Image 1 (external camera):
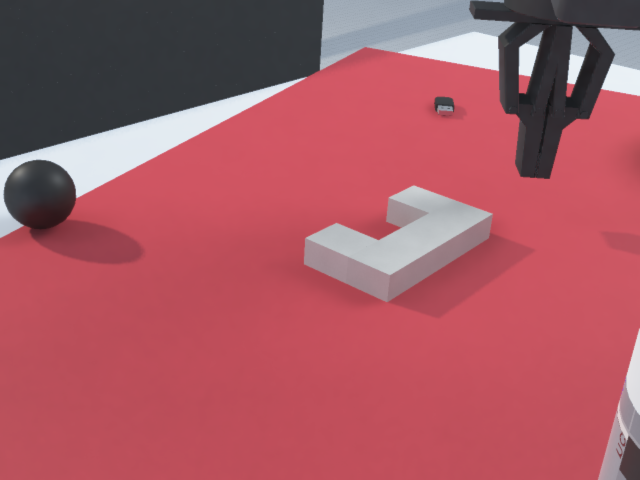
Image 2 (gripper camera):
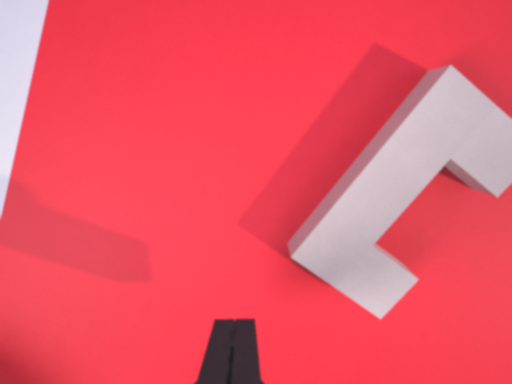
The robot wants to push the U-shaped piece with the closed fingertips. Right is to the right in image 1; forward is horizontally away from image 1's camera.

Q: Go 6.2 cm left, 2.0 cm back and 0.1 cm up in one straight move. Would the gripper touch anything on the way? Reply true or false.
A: false
